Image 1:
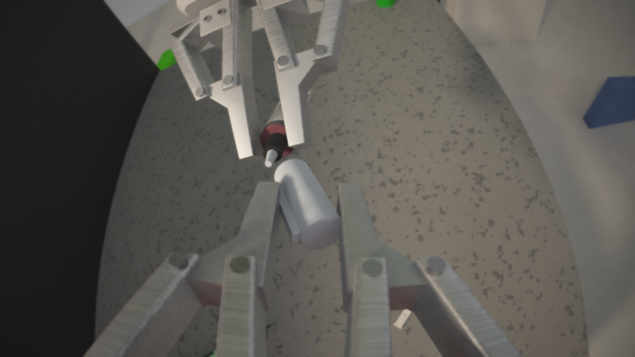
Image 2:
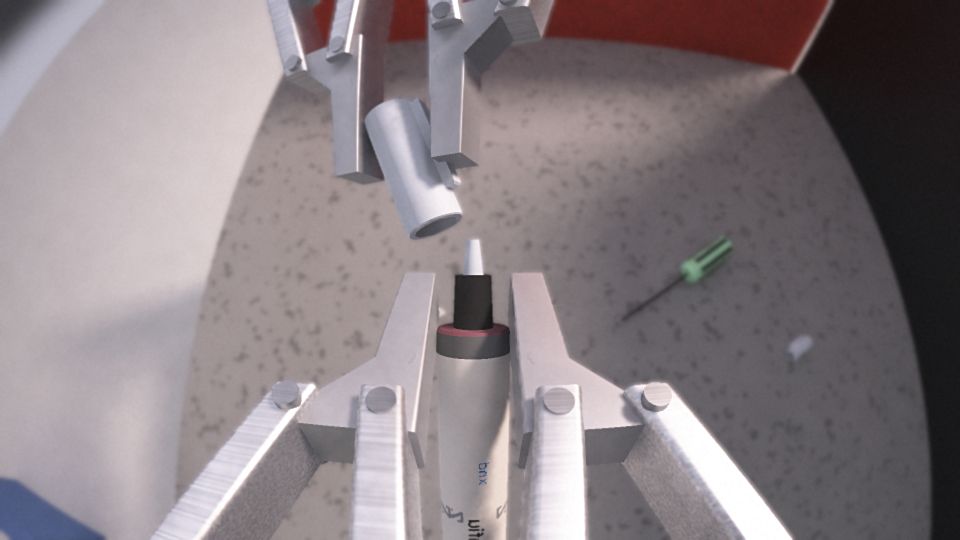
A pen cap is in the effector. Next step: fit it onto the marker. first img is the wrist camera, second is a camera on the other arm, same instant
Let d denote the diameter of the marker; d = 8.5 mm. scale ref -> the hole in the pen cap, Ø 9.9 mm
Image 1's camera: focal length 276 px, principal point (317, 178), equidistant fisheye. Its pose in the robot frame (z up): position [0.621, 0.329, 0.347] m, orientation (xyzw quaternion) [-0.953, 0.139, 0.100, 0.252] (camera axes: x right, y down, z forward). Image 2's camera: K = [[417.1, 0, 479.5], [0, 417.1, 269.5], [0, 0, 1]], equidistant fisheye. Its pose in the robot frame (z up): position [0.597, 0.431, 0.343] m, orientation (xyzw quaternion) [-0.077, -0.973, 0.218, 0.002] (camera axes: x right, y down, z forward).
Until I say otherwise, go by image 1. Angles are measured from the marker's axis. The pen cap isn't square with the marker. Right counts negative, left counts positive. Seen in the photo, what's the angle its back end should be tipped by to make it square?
24°
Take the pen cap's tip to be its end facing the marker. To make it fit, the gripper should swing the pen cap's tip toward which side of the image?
Right
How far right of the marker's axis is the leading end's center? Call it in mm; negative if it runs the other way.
9.3
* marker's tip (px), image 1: (268, 164)
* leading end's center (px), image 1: (291, 173)
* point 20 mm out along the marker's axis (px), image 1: (254, 198)
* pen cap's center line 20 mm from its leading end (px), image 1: (310, 209)
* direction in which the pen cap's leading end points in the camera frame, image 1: [-0.36, -0.57, 0.74]
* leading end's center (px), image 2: (436, 227)
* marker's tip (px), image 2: (473, 239)
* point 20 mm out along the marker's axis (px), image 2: (473, 145)
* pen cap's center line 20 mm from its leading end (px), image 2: (404, 151)
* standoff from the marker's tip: 2.9 mm
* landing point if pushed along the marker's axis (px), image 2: (436, 240)
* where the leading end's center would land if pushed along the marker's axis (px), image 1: (292, 169)
